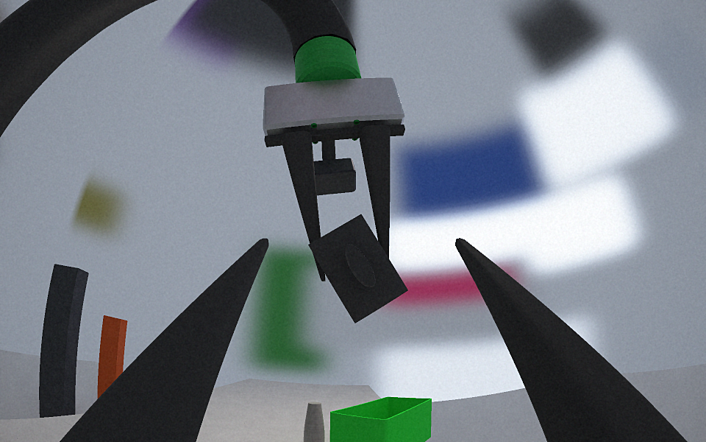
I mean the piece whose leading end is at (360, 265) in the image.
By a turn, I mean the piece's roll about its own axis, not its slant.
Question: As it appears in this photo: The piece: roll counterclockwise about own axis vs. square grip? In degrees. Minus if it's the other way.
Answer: 24

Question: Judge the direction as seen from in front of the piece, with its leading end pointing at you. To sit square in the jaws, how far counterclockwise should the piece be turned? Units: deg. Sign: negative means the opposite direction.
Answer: -24

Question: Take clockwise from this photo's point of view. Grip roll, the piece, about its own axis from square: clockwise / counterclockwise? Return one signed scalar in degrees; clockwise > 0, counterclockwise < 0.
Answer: -24

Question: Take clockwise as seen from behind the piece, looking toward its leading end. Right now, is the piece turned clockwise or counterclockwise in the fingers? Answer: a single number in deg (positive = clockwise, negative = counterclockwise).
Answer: 24
